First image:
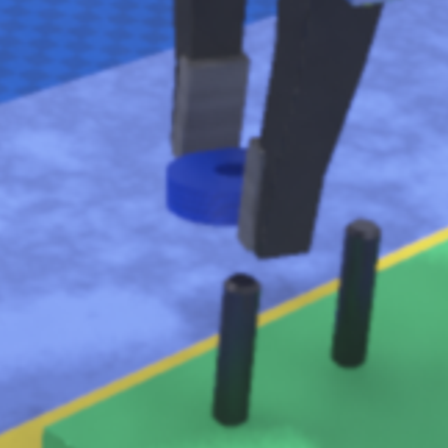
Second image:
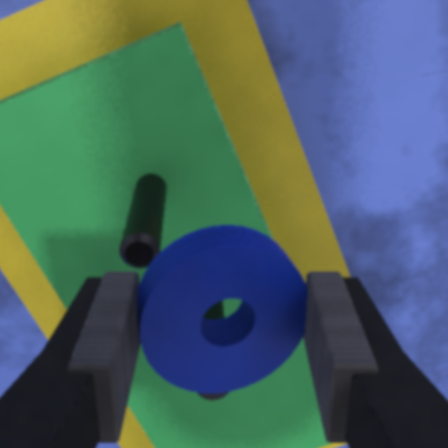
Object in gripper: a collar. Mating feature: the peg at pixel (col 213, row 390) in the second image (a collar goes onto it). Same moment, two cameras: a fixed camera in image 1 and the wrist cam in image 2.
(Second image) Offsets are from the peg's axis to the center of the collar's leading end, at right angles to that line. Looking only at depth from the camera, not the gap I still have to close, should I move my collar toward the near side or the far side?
Toward the far side.
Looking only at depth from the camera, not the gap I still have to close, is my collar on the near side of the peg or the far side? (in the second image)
It's on the near side.
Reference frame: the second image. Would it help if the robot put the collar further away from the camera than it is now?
Yes
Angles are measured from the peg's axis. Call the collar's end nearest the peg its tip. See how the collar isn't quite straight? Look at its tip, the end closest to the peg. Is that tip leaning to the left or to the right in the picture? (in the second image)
Left
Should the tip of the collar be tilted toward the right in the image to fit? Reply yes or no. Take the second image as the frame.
yes
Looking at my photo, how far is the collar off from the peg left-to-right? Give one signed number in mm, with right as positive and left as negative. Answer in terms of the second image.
+2.2 mm
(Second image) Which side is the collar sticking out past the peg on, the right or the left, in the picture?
right
